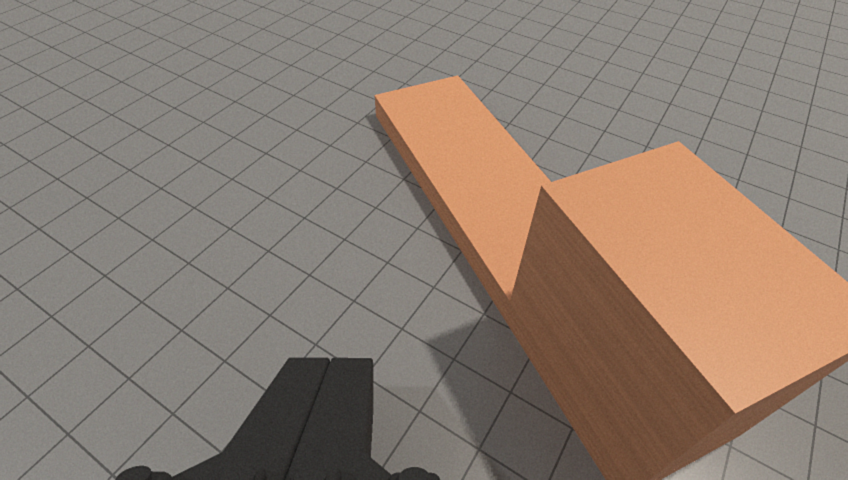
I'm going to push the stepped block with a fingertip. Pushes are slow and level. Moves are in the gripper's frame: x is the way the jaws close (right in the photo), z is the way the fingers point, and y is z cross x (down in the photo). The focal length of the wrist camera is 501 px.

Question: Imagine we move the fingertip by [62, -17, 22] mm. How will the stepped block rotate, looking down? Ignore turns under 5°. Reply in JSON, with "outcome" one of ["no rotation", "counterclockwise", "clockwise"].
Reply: {"outcome": "no rotation"}

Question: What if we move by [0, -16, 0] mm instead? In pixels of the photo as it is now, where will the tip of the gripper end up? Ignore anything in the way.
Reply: [329, 322]

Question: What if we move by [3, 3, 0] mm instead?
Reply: [342, 395]

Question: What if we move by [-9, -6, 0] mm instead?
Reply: [293, 362]
